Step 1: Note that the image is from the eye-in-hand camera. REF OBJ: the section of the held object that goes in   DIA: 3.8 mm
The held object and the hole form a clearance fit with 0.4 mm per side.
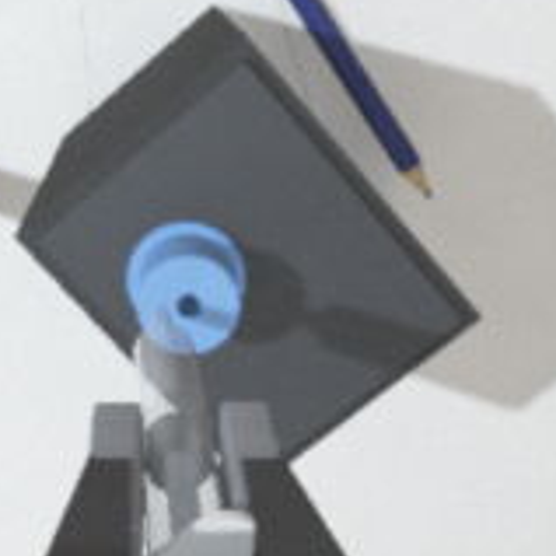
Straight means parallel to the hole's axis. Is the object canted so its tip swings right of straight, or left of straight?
Left

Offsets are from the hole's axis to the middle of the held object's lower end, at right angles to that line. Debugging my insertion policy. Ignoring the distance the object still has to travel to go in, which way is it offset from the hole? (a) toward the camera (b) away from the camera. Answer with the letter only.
a

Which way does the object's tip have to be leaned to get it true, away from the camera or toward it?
Away

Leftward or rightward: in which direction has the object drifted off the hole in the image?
Leftward

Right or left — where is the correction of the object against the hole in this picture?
Right

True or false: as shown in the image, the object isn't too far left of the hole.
False
